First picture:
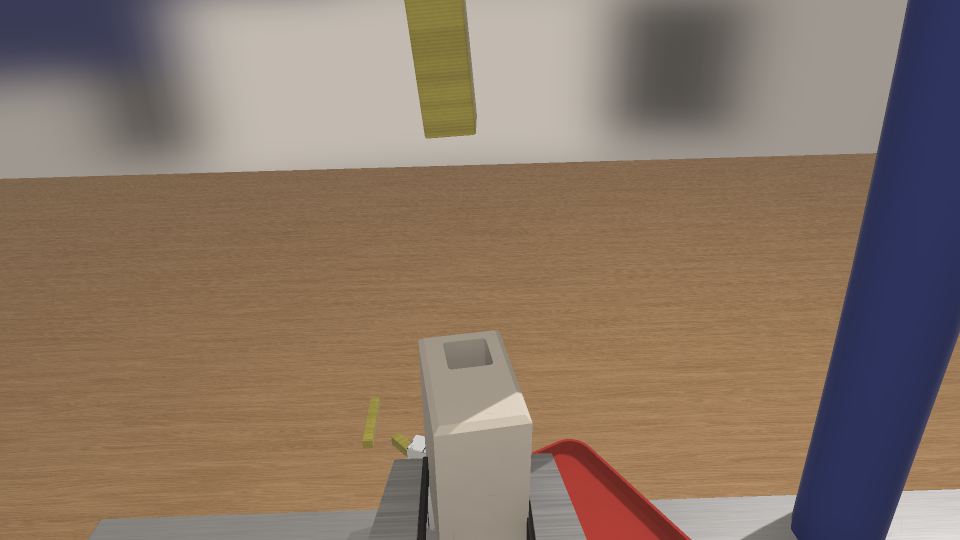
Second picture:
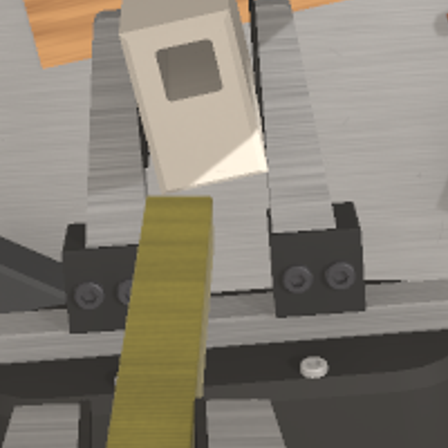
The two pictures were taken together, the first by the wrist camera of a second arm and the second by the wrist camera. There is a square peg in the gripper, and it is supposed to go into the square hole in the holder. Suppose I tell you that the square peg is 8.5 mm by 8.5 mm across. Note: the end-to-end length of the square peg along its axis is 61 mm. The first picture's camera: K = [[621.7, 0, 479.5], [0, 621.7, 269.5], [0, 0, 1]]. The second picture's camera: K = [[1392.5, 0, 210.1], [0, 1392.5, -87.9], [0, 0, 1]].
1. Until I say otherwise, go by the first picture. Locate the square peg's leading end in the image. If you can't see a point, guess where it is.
(451, 127)
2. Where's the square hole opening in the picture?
(467, 353)
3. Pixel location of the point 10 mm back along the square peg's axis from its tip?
(444, 68)
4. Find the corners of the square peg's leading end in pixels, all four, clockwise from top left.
(429, 119), (477, 115), (475, 135), (424, 139)
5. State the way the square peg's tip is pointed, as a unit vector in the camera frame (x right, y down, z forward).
[0.09, 0.81, 0.58]
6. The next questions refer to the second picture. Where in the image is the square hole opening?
(189, 70)
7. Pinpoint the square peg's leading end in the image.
(180, 223)
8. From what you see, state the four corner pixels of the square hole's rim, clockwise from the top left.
(154, 50), (211, 37), (223, 90), (167, 102)
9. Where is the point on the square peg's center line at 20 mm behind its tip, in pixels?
(168, 326)
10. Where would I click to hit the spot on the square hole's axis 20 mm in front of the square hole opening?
(191, 124)
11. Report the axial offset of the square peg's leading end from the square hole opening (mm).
48.1 mm
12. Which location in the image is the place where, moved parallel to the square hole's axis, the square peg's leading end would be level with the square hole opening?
(178, 72)
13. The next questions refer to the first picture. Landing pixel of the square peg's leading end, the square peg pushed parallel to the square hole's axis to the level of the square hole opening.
(458, 354)
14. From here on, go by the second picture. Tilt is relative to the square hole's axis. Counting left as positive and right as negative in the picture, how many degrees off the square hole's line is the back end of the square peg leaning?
5°
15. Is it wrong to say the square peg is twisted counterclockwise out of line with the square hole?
Yes
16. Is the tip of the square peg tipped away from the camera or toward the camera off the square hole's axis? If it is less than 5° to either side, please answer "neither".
Toward
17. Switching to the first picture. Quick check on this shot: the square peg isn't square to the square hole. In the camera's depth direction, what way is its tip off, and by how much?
Away from the camera, 6°
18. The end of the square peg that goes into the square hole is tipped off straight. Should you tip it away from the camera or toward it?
toward
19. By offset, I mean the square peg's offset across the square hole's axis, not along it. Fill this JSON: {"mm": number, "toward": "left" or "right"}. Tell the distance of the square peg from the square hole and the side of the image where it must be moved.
{"mm": 1.8, "toward": "right"}
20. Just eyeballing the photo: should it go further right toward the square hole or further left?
It should go further right.
